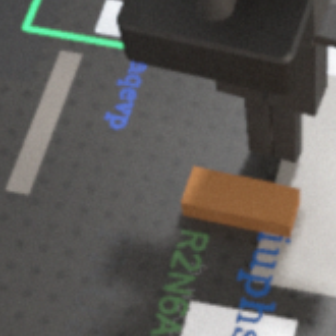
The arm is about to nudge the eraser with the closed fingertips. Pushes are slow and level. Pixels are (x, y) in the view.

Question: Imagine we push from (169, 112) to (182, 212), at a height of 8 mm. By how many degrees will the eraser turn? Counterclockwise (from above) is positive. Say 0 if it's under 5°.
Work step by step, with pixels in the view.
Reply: In the view, it goes mostly down.
The center of mass is at (241, 202).
The push's line passes left of the center of mass.
Pushing down, left of the center of mass, turns it counterclockwise.
Answer: 46
